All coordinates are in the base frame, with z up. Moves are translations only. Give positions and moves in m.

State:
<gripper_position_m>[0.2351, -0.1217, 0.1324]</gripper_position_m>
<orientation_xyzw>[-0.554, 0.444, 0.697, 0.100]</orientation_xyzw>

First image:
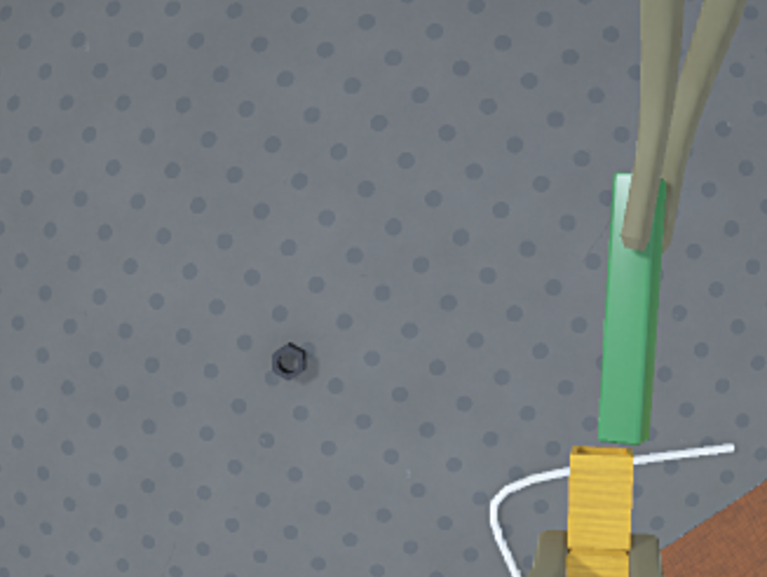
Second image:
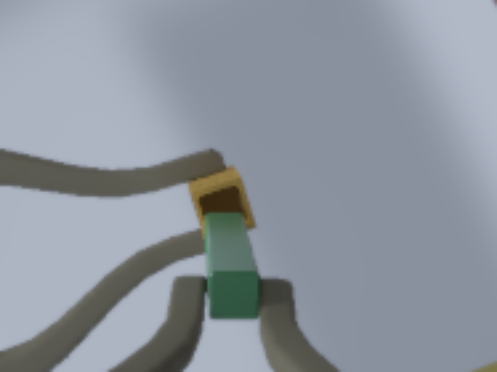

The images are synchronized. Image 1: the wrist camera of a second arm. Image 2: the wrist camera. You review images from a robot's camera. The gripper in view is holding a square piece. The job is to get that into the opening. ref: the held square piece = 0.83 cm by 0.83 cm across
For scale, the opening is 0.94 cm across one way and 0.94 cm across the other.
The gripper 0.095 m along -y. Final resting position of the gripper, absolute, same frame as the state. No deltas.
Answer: [0.2351, -0.2167, 0.1324]
